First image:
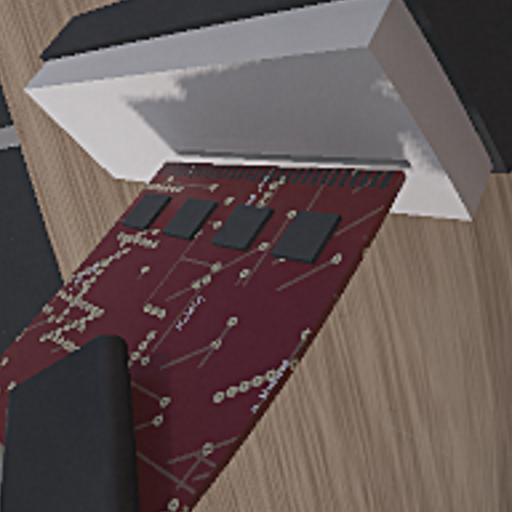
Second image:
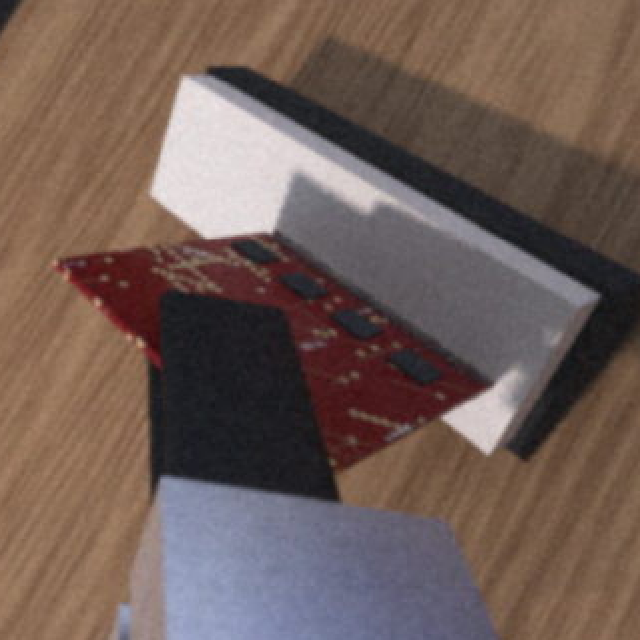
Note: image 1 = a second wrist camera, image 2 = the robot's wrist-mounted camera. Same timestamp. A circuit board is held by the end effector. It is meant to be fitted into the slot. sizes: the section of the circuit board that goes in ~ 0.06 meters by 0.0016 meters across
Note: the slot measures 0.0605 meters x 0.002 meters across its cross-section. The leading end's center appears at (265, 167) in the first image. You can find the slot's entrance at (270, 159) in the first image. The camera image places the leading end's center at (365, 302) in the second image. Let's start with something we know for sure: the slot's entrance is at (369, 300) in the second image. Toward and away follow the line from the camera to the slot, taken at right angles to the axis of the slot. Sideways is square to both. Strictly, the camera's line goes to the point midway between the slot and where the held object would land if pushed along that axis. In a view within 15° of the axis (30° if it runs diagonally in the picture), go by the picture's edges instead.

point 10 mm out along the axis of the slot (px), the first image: (243, 203)
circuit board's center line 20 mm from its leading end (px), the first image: (203, 254)
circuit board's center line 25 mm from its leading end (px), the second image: (300, 320)
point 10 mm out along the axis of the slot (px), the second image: (343, 309)
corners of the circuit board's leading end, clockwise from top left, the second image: (270, 232), (486, 382), (482, 388), (267, 238)
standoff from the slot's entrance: 2.0 mm
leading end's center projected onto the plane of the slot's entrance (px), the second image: (370, 300)
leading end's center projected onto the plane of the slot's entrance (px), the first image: (271, 159)
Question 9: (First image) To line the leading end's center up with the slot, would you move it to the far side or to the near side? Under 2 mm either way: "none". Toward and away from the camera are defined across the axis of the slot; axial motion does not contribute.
none
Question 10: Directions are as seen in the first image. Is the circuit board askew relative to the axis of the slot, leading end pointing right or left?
right
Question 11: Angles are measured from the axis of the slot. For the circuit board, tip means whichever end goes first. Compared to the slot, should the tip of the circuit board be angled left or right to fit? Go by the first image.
Left.
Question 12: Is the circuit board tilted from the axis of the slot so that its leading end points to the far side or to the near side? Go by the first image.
far side
